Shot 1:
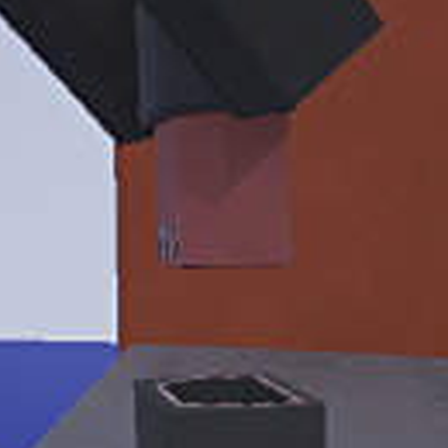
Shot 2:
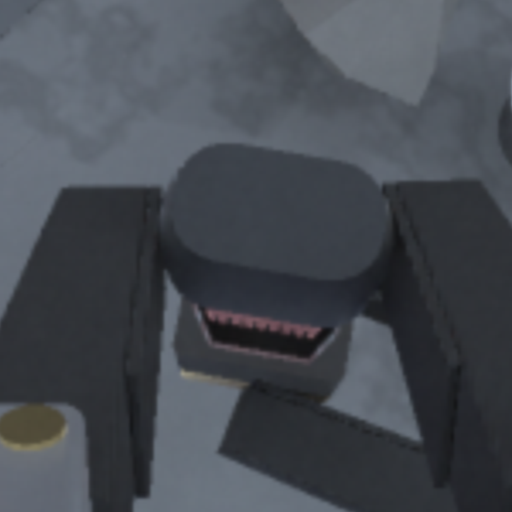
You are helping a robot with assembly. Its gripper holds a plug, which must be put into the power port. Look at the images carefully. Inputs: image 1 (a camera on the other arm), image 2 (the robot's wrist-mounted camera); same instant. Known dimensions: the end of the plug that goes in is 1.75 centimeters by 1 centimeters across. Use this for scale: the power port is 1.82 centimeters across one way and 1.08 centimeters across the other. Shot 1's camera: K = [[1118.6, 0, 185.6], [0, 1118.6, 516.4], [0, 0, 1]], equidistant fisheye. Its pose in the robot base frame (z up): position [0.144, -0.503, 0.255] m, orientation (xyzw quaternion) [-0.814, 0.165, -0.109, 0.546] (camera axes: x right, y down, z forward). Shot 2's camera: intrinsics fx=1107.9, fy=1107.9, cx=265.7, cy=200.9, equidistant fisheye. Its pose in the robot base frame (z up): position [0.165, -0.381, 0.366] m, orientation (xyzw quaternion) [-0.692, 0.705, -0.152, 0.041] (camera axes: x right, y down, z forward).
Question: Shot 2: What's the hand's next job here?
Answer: It's lined up and straight, so guide it straight in.
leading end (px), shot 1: (218, 264)
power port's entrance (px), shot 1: (221, 390)
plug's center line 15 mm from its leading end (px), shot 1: (214, 115)
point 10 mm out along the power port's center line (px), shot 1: (219, 292)
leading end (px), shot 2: (267, 288)
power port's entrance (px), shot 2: (267, 311)
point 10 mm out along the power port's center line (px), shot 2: (270, 295)
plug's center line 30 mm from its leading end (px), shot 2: (278, 219)
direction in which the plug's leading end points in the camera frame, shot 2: [-0.03, 0.29, 0.96]
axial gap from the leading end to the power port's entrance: 13 mm
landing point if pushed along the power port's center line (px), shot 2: (264, 310)
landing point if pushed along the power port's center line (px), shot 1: (221, 390)
